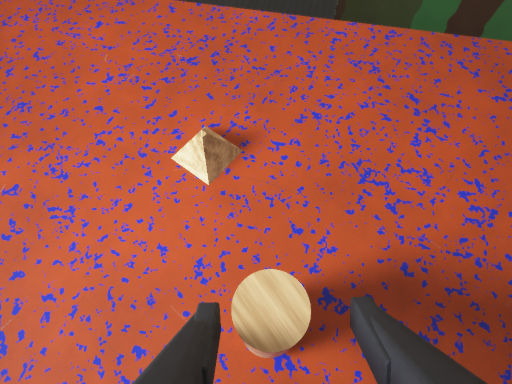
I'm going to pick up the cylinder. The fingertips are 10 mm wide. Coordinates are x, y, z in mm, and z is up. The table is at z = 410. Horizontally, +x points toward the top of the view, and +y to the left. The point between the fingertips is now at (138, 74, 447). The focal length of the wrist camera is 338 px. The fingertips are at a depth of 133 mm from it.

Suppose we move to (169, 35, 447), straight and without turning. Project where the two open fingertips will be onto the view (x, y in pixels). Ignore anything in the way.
(313, 241) and (429, 236)

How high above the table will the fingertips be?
37 mm

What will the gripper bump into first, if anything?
The cylinder

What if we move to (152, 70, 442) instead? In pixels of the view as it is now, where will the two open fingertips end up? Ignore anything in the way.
(232, 284) and (352, 280)

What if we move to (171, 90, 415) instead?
(201, 259) and (298, 255)
